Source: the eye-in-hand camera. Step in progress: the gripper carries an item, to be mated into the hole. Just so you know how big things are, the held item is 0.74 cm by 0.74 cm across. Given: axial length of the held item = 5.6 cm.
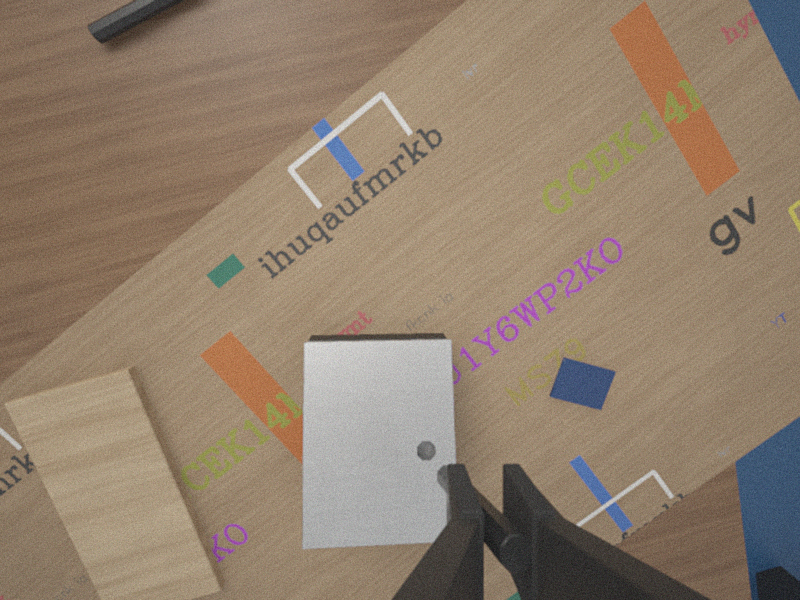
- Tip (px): [447, 475]
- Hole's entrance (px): [426, 450]
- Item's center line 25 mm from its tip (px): [470, 501]
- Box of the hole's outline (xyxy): [416, 440, 435, 460]
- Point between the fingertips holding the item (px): [483, 509]
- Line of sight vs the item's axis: 21.0°
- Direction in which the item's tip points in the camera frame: [-0.14, 0.14, 0.98]
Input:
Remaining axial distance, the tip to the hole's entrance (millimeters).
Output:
Hard to tell from nearly end-on: about 29 to 49 mm. A side view would help.
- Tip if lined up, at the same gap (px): [442, 482]
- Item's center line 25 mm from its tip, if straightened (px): [463, 502]
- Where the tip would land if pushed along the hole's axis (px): [429, 446]
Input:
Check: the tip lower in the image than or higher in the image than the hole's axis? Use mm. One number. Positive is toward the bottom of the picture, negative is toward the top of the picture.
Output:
-2
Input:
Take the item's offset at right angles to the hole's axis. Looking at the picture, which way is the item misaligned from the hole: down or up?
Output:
Up
